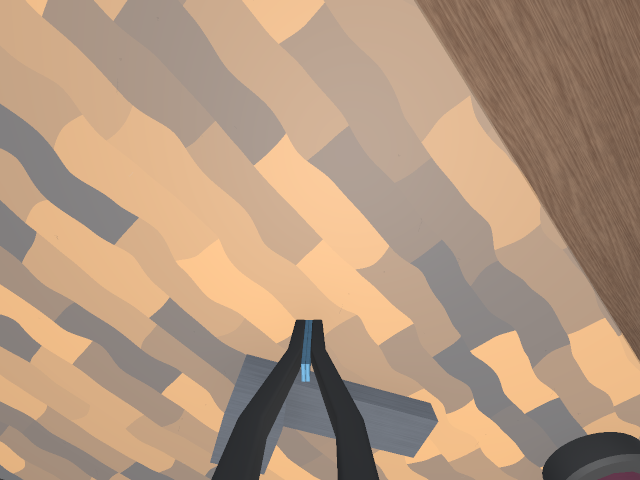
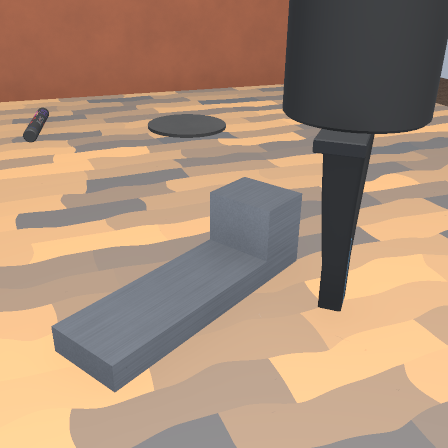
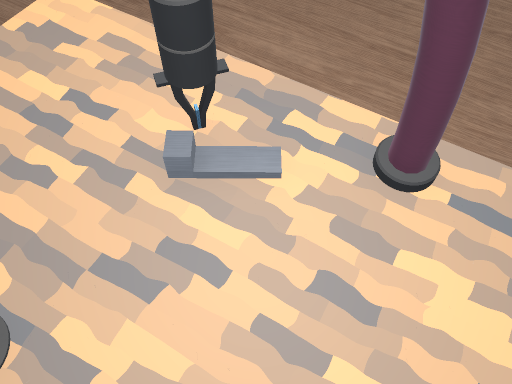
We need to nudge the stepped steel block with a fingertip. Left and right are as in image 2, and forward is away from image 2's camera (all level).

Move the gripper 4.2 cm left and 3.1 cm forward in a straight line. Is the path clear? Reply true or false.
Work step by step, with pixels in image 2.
Path of the gripper's tip: (331, 300) to (254, 271)
Height above the table: 0.7 cm to 0.7 cm
After 3.4 cm, a finger hits the stepped steel block at (279, 205).
Answer: false
